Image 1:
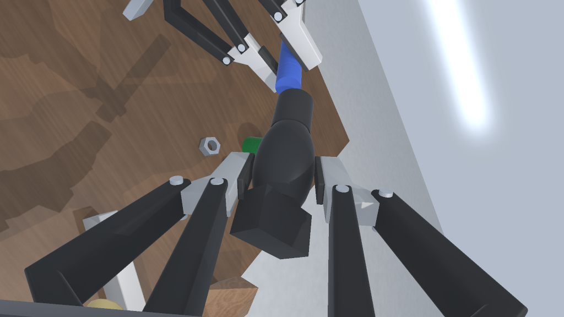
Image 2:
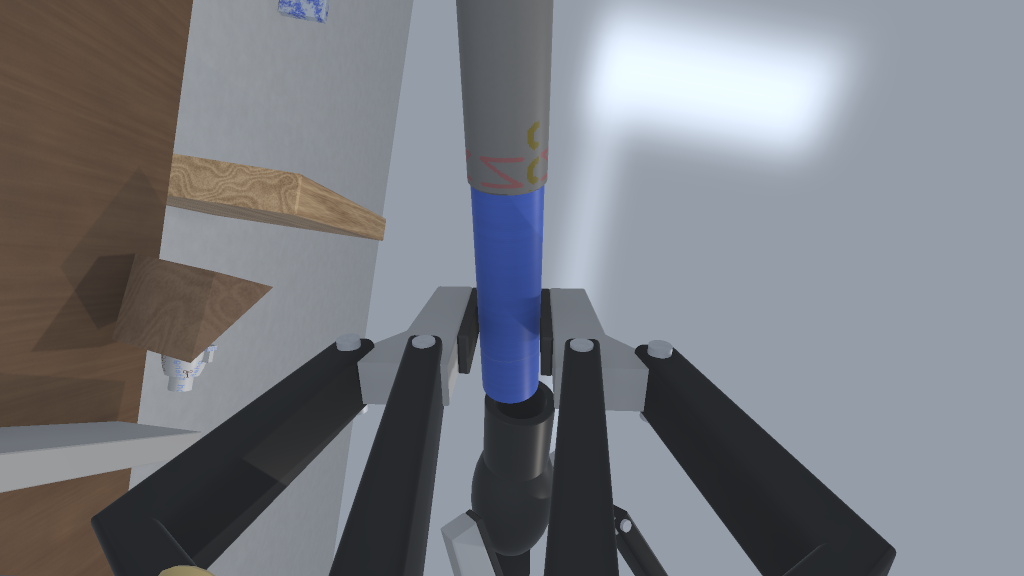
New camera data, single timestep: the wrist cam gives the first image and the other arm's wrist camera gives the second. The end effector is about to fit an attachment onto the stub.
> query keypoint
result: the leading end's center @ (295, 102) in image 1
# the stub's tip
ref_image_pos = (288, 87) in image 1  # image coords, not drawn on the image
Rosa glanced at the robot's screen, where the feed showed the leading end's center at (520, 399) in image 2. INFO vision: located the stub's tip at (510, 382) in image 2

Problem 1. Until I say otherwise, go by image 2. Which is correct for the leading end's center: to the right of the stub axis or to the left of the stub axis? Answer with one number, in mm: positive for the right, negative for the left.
+2.9

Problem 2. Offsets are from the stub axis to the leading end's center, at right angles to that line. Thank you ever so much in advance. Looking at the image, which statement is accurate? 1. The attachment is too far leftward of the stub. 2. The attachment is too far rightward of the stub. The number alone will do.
2

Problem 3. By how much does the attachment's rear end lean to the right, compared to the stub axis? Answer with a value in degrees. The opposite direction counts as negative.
-3

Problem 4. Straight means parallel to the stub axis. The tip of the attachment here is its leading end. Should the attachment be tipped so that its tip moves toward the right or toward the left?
Its tip should move toward the left.

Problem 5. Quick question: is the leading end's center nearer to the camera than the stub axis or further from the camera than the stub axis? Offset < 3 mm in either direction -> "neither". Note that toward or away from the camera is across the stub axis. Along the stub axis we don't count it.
further

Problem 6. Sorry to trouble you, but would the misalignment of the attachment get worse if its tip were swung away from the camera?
Yes

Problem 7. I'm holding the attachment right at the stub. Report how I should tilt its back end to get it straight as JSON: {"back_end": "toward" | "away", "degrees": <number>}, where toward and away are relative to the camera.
{"back_end": "away", "degrees": 3}
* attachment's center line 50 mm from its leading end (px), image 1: (283, 171)
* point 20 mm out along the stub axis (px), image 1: (285, 109)
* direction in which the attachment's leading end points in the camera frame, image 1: [0.15, -0.79, 0.60]
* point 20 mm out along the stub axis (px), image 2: (511, 429)
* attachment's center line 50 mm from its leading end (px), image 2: (512, 500)
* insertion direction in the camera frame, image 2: [-0.01, -0.83, -0.56]
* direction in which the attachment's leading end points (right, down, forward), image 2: [0.05, -0.85, -0.52]
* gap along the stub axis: 11.7 mm
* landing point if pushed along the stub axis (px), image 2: (520, 371)
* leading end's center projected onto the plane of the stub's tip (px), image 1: (296, 90)

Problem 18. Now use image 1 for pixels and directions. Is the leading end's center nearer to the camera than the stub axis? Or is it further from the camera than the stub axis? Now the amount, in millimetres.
further, 1.6 mm

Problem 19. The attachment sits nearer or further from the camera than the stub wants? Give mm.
Further, 1.6 mm.
